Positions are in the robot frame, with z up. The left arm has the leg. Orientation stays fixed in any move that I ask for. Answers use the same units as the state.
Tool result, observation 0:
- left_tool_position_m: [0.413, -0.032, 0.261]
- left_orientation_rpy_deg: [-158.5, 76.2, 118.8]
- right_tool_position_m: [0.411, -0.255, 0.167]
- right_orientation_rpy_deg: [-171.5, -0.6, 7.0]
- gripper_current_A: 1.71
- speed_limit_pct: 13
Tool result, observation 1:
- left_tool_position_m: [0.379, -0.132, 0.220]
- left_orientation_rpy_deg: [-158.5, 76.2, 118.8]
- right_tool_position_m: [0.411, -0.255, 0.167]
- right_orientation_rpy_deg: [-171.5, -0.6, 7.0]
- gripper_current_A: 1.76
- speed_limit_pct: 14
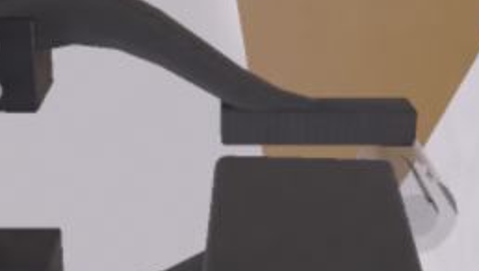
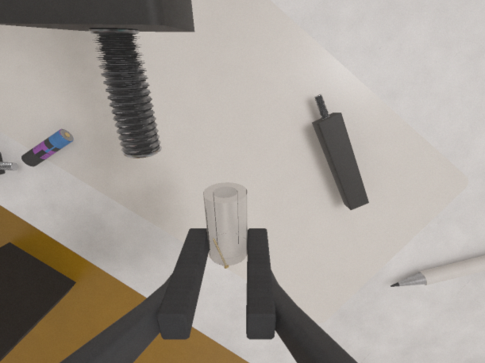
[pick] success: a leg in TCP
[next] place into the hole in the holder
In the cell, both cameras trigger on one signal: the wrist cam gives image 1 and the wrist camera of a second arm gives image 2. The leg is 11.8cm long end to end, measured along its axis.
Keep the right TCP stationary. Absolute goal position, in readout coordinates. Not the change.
[0.411, -0.255, 0.167]
